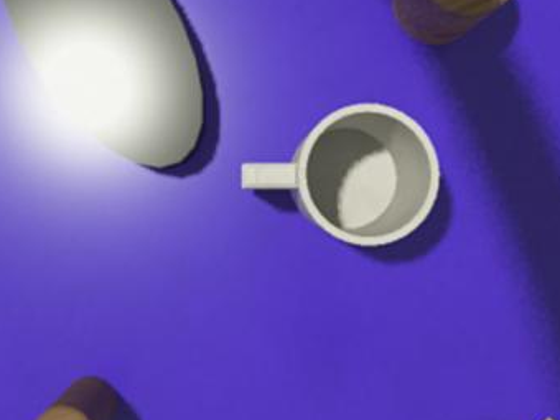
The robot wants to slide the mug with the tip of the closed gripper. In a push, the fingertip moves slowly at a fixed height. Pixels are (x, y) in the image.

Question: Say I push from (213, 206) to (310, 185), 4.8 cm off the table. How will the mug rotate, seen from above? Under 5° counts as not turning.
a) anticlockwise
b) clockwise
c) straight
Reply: c

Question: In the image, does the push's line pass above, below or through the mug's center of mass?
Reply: Through it

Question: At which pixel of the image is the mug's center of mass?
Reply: (342, 176)

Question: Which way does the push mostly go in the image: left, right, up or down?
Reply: right
